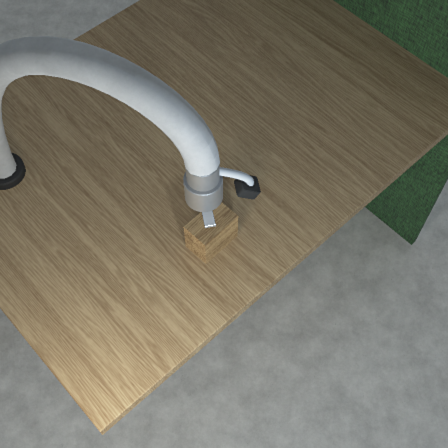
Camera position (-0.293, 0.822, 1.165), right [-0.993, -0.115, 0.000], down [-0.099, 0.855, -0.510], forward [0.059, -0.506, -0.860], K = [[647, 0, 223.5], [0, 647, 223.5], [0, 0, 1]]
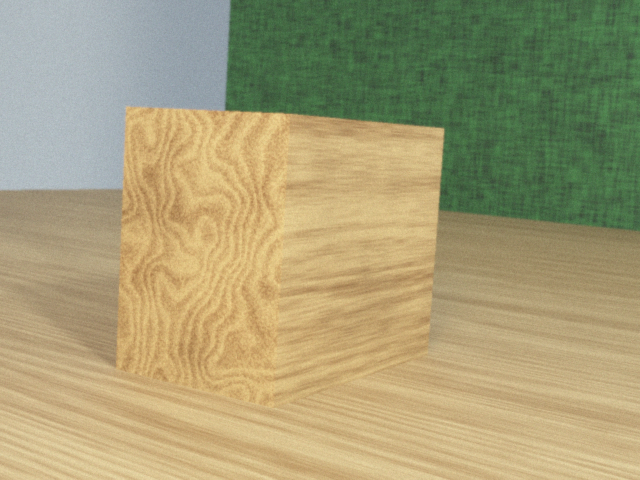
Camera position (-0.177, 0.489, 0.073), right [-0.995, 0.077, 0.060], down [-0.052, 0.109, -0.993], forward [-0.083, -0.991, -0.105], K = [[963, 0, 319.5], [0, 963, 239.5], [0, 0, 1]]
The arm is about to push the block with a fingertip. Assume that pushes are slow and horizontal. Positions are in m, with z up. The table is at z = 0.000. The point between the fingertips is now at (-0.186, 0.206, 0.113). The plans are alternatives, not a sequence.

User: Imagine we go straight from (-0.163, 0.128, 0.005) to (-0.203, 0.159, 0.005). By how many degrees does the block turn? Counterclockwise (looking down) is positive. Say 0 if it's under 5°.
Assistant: -35

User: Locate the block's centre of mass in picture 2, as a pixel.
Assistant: (289, 241)

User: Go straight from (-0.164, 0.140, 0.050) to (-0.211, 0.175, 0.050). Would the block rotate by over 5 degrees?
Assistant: Yes.

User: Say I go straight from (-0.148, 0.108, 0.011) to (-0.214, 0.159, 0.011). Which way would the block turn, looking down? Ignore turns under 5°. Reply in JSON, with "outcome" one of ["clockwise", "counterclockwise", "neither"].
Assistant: {"outcome": "clockwise"}

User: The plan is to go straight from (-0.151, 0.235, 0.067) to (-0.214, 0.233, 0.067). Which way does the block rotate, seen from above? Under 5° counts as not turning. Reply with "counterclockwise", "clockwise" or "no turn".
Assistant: counterclockwise

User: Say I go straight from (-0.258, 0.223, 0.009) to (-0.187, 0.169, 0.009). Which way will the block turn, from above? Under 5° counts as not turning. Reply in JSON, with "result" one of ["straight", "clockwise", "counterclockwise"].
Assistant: {"result": "counterclockwise"}

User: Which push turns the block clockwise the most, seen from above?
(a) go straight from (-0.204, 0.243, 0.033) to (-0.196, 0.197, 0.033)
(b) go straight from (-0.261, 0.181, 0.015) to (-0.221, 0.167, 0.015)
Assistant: (a)
